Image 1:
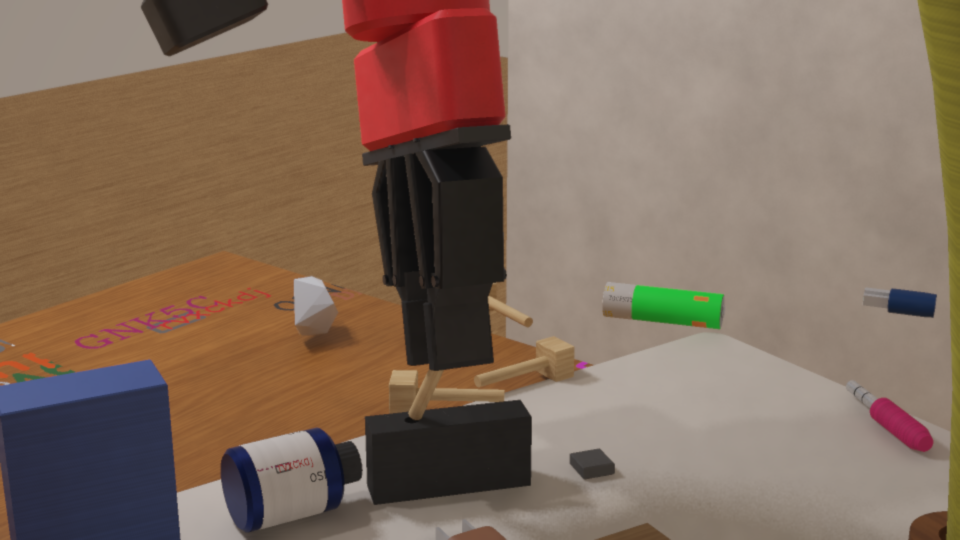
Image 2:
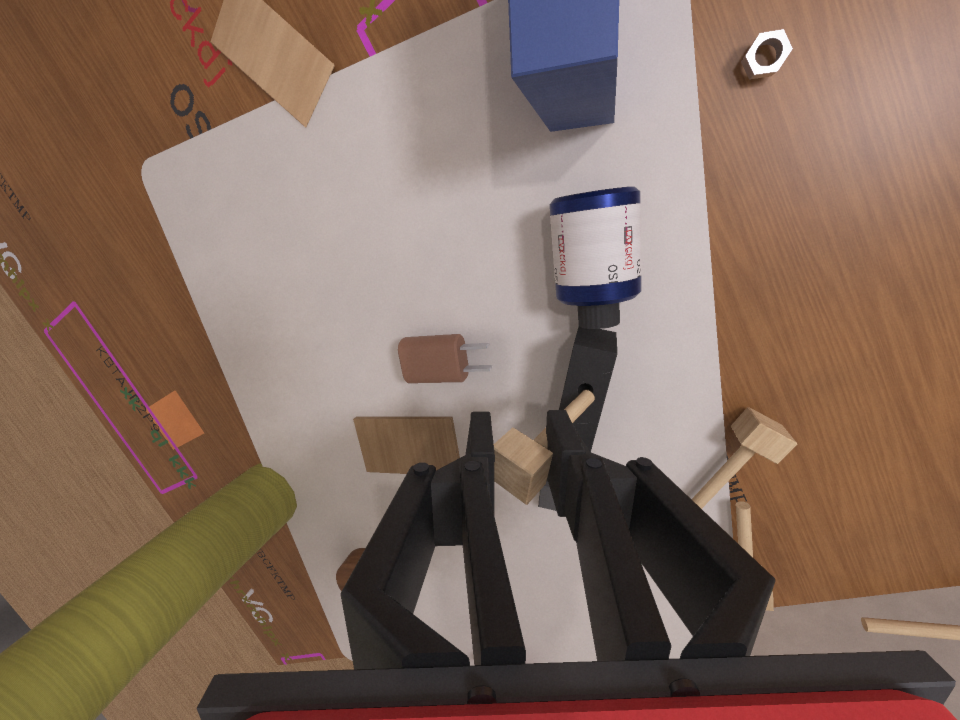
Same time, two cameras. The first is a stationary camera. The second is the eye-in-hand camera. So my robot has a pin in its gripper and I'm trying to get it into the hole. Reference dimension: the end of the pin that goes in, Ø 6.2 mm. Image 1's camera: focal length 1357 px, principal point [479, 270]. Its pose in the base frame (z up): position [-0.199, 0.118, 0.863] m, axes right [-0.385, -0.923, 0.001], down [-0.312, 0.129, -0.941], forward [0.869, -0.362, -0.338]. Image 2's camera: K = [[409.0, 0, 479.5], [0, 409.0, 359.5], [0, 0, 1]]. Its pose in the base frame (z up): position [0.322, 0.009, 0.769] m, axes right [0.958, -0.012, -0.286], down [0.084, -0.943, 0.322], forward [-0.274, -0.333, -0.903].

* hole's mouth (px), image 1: [411, 419]
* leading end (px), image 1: [415, 414]
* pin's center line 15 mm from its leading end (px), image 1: [425, 392]
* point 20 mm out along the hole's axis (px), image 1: [411, 379]
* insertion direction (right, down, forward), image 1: [0.00, 0.94, 0.34]
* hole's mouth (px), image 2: [585, 390]
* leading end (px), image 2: [588, 396]
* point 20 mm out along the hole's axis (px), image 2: [582, 409]
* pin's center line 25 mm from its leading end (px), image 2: [558, 426]
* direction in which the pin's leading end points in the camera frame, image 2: [0.65, -0.44, 0.62]
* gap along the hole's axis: 1.6 mm
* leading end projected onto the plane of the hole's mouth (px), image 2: [588, 394]
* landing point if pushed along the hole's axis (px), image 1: [415, 417]
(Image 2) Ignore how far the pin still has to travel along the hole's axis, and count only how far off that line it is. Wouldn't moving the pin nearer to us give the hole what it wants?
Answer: Yes
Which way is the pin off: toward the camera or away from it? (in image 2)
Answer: Away from the camera, 2.1 mm.
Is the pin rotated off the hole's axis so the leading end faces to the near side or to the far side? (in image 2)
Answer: near side
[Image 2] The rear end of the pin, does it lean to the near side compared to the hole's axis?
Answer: no
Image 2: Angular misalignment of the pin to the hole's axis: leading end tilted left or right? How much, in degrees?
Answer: 24.1° right
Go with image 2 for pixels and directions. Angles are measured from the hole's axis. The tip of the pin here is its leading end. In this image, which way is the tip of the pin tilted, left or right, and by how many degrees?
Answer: Right, 24.1 degrees
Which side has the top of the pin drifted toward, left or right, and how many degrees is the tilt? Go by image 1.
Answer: Right, 18.9°
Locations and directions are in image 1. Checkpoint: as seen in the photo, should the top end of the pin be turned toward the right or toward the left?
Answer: left
